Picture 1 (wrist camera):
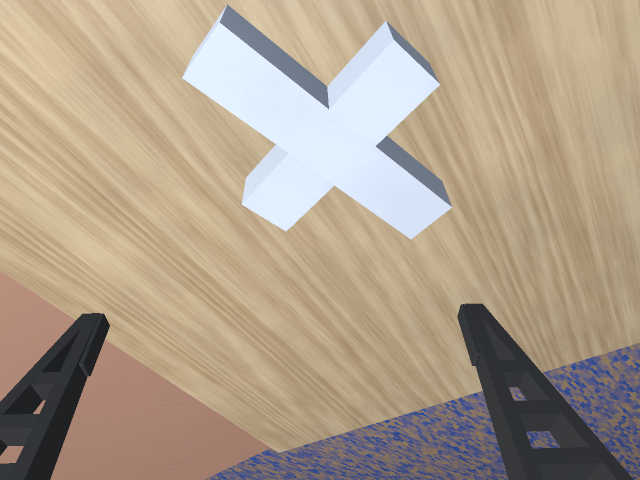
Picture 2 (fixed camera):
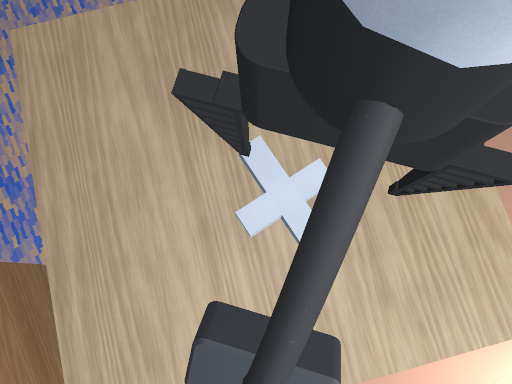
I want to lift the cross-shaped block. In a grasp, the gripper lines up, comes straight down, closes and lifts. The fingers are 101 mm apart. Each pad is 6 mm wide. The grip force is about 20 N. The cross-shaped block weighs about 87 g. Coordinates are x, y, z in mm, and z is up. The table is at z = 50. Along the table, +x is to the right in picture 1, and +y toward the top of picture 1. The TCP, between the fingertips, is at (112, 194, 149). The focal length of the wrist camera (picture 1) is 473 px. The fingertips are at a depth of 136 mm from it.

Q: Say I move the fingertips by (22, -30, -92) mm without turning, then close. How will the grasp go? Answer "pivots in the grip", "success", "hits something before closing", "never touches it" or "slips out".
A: slips out
